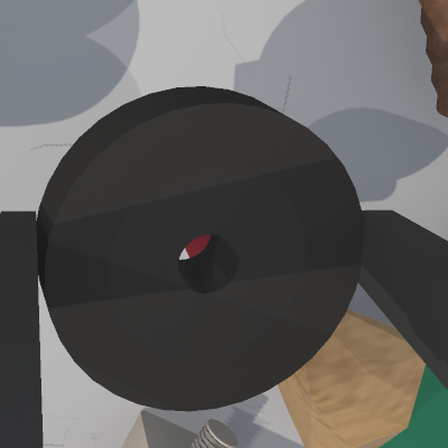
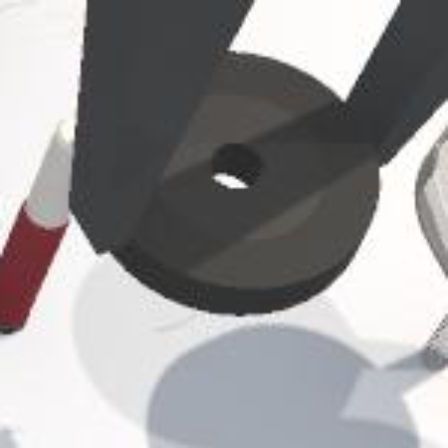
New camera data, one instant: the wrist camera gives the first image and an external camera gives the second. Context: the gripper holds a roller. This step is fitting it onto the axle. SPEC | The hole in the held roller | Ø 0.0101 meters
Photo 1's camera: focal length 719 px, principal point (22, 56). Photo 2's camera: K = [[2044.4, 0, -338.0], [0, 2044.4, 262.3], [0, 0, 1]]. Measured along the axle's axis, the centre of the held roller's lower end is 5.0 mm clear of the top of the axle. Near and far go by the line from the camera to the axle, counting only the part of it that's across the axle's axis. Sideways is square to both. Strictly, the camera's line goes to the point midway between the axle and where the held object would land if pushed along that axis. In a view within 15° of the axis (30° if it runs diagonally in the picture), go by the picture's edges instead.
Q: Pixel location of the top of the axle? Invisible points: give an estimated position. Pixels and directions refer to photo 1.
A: (261, 346)
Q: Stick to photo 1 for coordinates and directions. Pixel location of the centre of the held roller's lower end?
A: (183, 232)
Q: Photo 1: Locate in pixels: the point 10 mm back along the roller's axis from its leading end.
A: (205, 260)
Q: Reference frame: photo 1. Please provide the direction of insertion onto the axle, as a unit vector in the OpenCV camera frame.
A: [0.01, -0.21, 0.98]
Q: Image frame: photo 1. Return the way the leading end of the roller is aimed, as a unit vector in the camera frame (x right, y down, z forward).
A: [-0.13, -0.20, 0.97]
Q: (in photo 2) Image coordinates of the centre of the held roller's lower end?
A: (224, 197)
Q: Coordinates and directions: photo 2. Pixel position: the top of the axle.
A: (79, 133)
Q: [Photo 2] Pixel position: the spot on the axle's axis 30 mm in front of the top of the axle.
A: (120, 36)
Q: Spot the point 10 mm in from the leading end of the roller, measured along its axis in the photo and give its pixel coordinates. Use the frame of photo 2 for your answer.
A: (235, 169)
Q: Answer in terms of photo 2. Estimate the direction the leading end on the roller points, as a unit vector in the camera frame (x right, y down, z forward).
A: [0.04, 0.49, 0.87]
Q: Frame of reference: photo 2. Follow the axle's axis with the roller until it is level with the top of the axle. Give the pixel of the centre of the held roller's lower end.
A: (216, 211)
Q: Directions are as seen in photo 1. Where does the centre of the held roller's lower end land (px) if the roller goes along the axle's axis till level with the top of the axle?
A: (177, 220)
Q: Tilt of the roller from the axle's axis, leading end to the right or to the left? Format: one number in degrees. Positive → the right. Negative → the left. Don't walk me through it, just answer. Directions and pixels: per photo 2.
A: +5
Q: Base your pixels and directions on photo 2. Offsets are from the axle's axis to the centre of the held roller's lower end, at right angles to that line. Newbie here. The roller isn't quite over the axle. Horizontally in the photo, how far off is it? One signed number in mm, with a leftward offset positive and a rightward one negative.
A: -30.2 mm
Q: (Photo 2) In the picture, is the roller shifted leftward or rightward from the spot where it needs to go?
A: It's shifted rightward.
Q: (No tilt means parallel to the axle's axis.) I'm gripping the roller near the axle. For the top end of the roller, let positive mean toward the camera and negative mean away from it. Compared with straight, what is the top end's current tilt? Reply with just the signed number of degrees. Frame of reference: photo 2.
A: 6
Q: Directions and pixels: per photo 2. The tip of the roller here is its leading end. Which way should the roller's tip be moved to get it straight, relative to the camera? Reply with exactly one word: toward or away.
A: toward
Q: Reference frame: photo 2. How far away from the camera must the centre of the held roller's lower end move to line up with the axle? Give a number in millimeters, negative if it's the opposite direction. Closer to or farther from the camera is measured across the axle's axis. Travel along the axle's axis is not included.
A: +3.9
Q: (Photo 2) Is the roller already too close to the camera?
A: Yes
